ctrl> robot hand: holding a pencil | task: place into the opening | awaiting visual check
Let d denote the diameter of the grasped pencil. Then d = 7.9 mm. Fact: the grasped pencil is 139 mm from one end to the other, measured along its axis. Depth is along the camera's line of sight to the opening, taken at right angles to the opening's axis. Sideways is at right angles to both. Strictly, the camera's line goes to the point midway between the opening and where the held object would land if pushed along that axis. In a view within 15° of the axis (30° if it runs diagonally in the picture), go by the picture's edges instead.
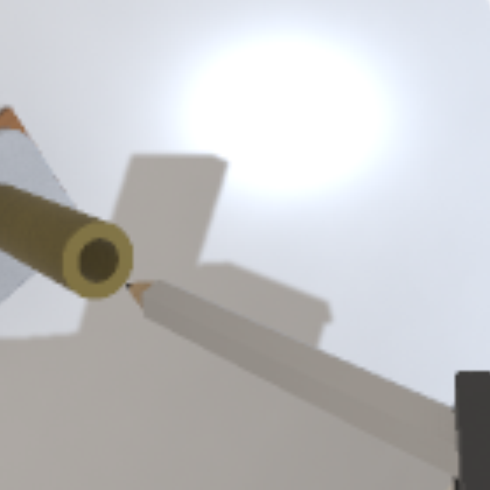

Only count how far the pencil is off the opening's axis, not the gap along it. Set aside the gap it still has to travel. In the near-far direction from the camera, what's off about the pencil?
It's too far from the camera.
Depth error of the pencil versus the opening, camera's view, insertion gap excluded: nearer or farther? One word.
farther
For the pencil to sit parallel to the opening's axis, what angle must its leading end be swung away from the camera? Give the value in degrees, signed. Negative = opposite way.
0.0
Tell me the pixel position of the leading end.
(127, 285)
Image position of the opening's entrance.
(98, 260)
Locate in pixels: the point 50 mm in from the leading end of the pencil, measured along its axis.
(280, 358)
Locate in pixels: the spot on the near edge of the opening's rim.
(80, 252)
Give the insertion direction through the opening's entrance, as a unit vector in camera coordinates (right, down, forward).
[-0.68, -0.26, 0.68]
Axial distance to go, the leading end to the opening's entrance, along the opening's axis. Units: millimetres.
10.9 mm
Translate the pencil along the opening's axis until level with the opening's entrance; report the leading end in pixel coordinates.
(103, 273)
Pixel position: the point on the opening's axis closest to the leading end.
(122, 271)
